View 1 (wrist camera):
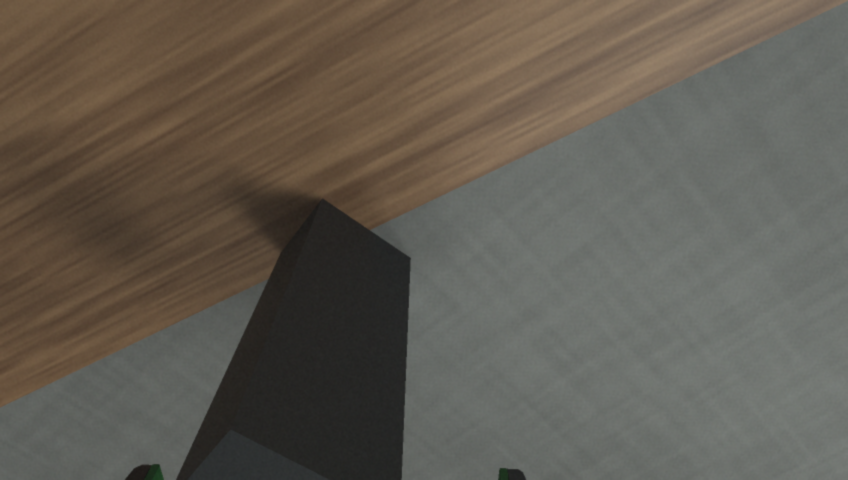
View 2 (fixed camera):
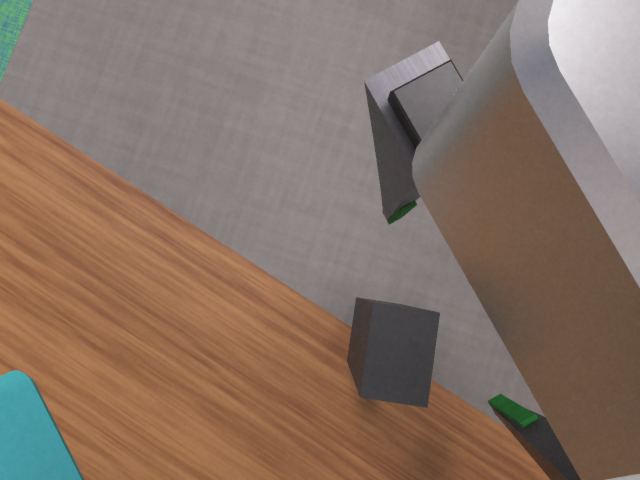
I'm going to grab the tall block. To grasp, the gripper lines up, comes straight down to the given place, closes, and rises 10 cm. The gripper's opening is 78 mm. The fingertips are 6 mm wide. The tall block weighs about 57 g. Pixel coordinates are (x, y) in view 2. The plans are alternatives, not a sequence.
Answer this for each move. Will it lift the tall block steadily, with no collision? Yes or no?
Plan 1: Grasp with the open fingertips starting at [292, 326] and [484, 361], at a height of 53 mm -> Yes
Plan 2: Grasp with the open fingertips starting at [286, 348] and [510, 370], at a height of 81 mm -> Yes
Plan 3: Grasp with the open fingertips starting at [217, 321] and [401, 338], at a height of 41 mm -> No
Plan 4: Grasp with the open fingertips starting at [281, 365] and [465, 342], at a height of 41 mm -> Yes
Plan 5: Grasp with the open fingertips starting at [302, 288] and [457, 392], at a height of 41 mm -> Yes
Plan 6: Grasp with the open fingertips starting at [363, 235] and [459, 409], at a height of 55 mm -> No
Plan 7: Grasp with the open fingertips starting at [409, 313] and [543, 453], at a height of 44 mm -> No
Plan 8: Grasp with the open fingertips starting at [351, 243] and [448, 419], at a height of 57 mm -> No
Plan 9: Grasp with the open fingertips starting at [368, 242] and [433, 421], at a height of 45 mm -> No
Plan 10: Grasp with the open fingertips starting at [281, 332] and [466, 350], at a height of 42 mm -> Yes
